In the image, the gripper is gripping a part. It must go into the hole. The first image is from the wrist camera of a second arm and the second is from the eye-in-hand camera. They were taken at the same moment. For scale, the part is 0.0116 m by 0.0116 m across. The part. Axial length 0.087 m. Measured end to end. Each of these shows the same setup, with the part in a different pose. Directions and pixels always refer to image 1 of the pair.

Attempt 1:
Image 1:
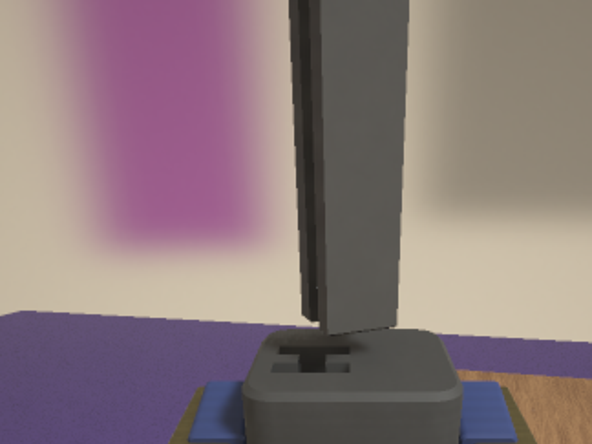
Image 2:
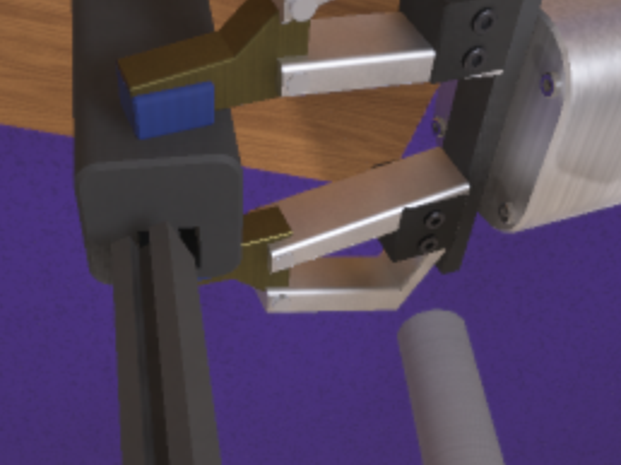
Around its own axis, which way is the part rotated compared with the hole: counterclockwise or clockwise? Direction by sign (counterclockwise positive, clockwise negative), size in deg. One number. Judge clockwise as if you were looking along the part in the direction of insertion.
+23.6
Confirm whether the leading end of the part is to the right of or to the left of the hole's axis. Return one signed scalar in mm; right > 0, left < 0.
+5.8
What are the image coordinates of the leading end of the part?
(348, 322)
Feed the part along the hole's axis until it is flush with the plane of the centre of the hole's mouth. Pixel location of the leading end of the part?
(348, 351)

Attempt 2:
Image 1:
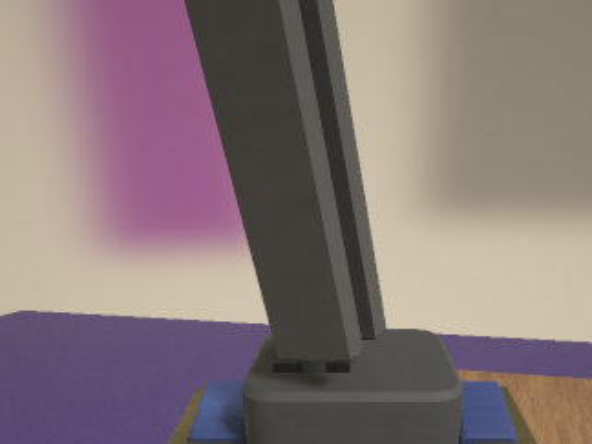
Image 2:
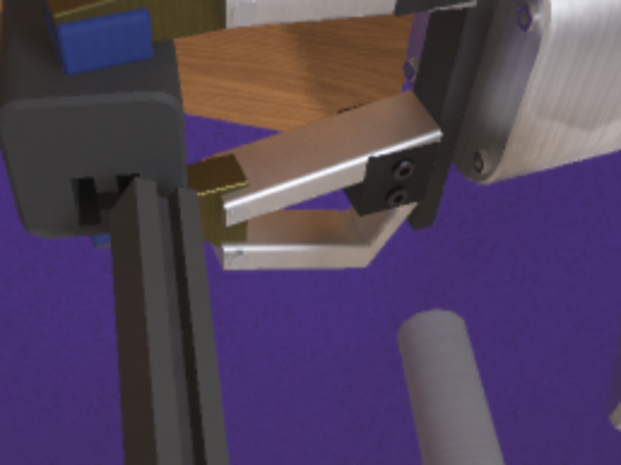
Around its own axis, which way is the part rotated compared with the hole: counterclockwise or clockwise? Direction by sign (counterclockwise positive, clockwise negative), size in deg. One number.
-27.3
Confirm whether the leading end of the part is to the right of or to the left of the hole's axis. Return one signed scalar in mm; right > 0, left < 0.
+3.3
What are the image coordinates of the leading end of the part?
(334, 346)
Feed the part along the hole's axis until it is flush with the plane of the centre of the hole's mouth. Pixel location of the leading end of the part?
(334, 377)

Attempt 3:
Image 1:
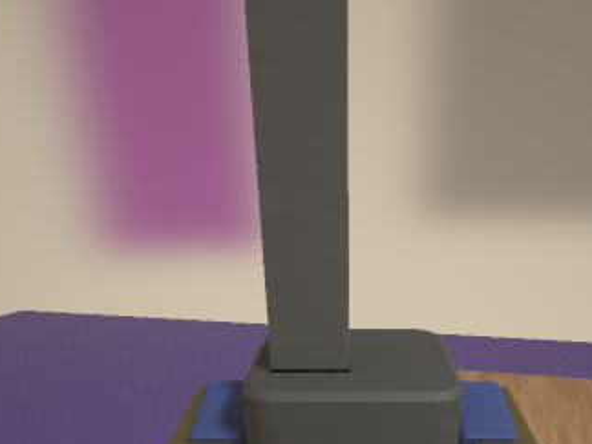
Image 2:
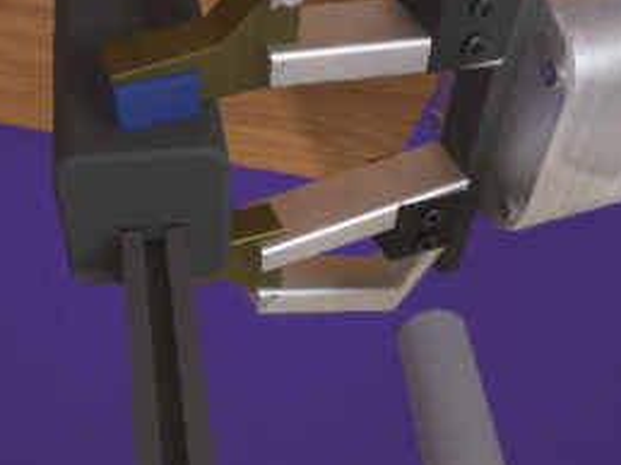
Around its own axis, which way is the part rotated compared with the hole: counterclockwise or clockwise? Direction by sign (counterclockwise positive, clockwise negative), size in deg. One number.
0.0
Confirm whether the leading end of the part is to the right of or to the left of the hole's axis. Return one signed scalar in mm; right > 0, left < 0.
0.0
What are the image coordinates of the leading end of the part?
(312, 357)
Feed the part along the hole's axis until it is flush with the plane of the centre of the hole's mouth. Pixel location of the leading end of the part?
(312, 358)

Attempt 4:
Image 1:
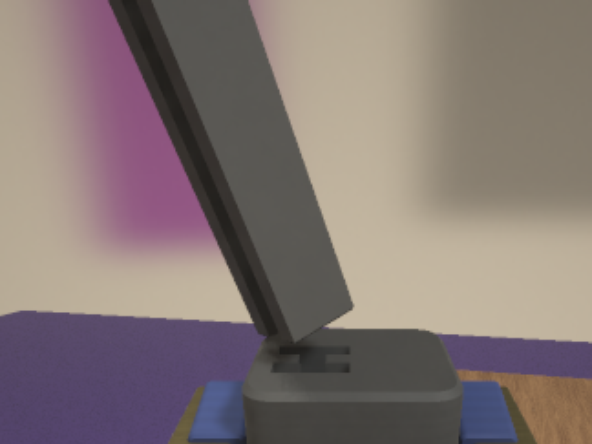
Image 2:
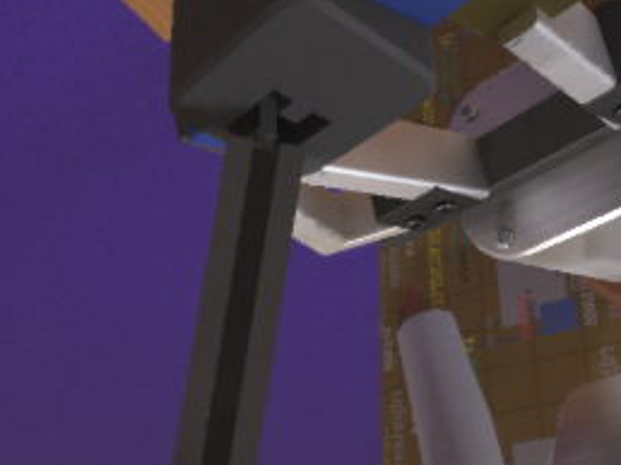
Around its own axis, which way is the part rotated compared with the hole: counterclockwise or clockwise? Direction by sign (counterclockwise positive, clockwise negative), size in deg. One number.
+37.5
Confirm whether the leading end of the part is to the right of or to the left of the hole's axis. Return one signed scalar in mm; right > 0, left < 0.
-0.8
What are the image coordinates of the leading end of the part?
(305, 323)
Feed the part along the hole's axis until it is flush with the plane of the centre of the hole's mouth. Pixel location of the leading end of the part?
(307, 354)
